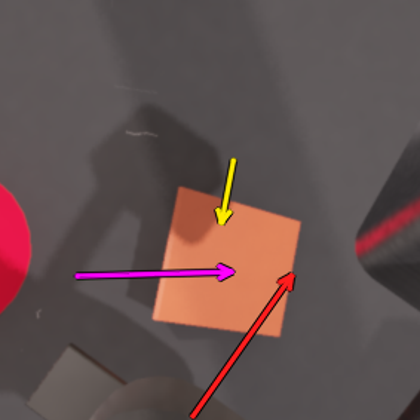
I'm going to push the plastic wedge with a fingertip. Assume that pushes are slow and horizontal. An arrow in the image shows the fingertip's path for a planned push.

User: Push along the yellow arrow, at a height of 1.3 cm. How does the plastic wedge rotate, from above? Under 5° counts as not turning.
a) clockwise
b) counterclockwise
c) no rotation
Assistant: c
